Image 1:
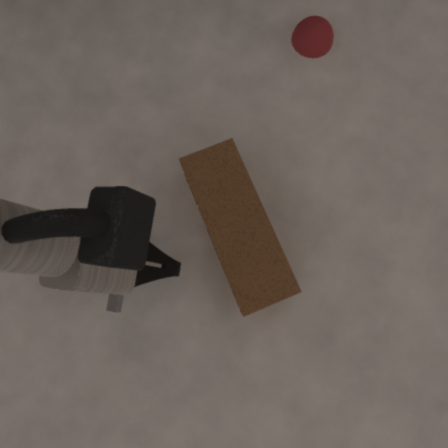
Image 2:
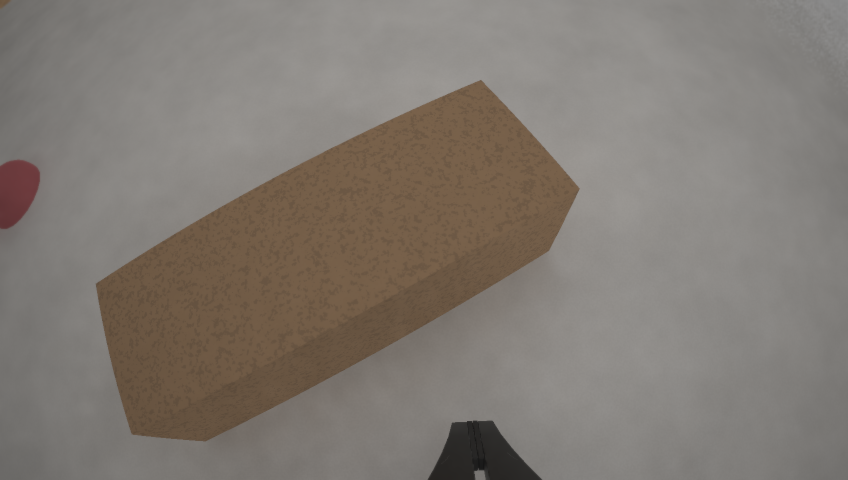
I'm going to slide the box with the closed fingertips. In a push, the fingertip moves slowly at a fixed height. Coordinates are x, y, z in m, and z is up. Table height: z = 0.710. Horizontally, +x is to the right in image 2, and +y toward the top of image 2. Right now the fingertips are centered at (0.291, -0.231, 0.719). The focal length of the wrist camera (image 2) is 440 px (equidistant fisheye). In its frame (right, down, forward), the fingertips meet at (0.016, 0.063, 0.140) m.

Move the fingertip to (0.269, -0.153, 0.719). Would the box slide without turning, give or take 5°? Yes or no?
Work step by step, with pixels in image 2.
The push goes from (472, 426) to (411, 222).
In image 2, it goes mostly up.
The center of mass is at (330, 268). Projected to the push's height, it's at (339, 283).
The push's line passes right of the center of mass.
Pushing up, right of the center of mass, turns it counterclockwise.
Answer: No
